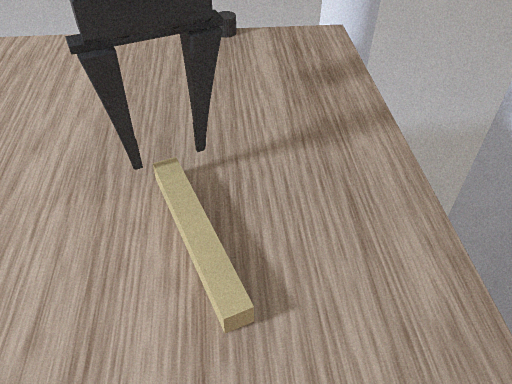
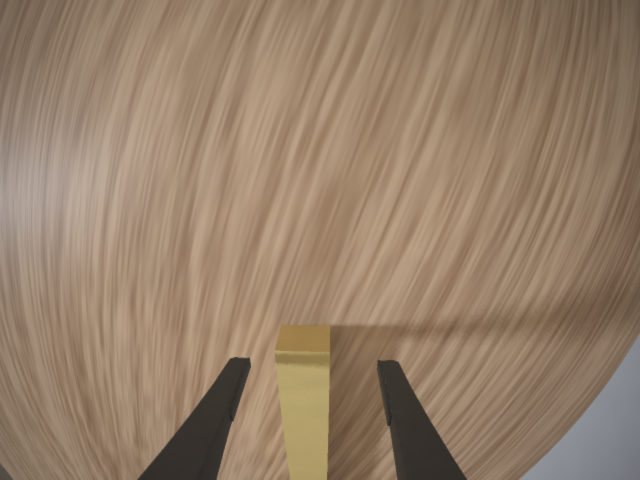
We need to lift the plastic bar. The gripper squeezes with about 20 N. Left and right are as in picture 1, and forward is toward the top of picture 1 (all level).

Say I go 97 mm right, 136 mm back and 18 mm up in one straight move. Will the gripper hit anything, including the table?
No.
